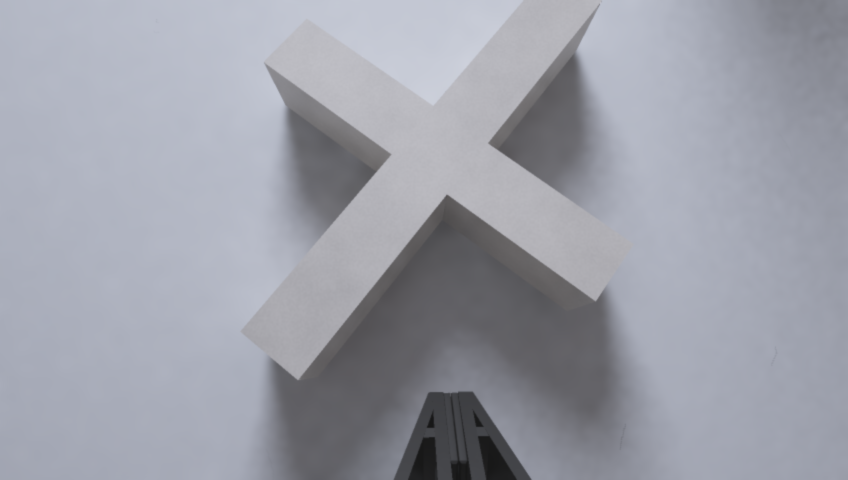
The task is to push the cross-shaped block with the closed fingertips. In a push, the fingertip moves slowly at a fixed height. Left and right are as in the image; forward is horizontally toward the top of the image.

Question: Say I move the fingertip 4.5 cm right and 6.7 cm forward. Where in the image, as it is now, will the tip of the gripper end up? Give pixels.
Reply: (579, 200)

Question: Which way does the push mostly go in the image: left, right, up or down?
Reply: up

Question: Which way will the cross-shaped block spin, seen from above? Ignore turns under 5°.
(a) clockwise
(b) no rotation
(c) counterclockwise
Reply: c

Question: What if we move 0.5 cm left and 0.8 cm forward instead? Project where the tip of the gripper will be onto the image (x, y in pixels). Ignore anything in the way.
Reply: (433, 385)

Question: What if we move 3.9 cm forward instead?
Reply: (448, 284)

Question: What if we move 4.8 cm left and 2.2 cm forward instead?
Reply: (293, 338)

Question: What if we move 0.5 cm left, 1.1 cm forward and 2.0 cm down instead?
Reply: (432, 372)
